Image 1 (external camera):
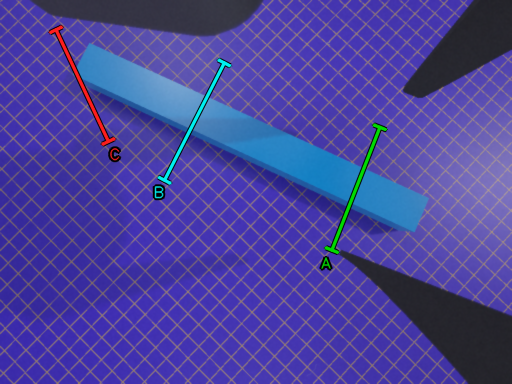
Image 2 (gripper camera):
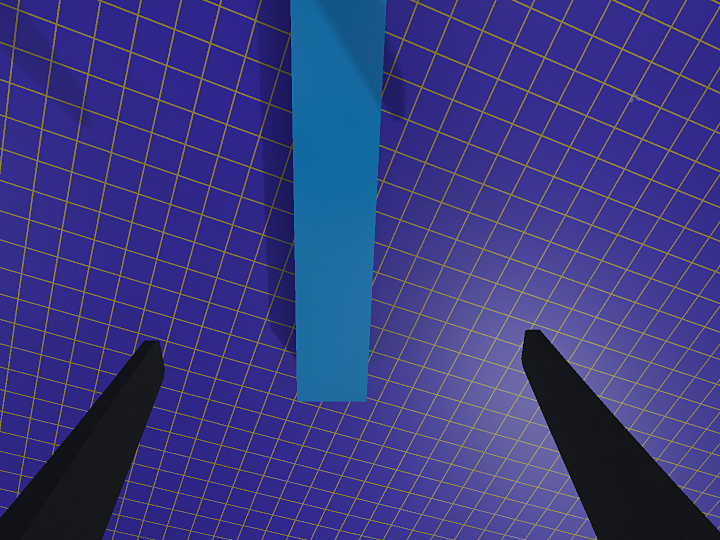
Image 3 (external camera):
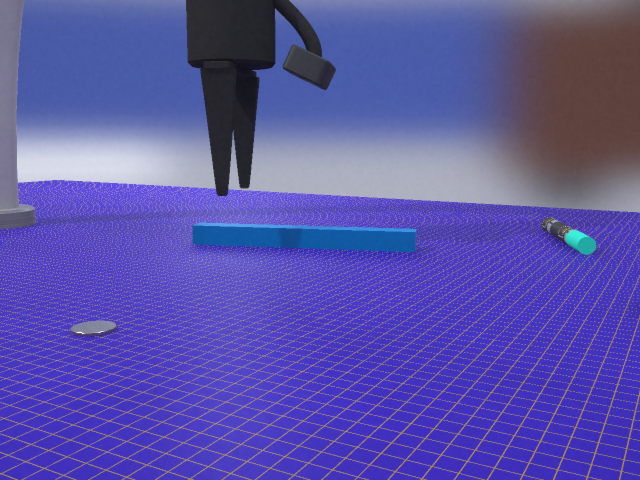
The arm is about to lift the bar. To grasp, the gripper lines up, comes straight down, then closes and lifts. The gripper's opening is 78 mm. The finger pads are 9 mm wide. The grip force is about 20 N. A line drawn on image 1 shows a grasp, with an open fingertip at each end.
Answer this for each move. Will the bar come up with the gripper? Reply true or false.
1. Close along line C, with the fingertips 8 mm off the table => false
